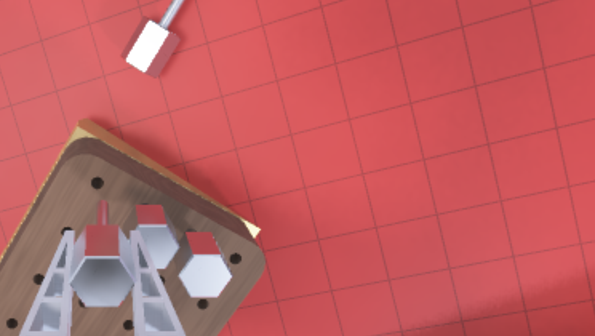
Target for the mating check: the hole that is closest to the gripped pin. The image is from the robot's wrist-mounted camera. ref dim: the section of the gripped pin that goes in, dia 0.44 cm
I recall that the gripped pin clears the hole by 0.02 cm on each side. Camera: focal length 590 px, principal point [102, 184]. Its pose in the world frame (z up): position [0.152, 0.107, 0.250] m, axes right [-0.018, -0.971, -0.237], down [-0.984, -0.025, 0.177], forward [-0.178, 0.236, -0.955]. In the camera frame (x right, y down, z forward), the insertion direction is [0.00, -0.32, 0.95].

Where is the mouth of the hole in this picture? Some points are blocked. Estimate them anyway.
[97, 183]
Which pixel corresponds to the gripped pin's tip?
[102, 205]
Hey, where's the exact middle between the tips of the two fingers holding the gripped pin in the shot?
[102, 238]
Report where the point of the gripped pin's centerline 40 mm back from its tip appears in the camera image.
[102, 266]
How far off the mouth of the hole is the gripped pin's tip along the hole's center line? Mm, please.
19 mm
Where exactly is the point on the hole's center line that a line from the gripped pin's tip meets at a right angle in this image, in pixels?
[96, 201]
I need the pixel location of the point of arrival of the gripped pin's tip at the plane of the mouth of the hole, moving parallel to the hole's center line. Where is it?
[102, 186]
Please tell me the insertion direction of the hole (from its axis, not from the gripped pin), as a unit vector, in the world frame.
[0.15, 0.23, -0.96]
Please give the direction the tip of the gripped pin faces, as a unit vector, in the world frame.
[0.21, 0.23, -0.95]
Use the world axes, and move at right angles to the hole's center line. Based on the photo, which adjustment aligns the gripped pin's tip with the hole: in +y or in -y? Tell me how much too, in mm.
+y, 2 mm
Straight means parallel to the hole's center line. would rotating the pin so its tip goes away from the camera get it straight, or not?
yes
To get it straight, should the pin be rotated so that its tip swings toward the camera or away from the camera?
Away from the camera
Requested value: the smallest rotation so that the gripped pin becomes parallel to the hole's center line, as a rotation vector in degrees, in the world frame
[0, 4, 1]
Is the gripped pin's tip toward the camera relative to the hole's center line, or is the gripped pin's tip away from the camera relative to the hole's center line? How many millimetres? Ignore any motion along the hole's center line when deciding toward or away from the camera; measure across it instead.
away, 1 mm
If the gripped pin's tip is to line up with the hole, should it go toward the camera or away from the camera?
toward
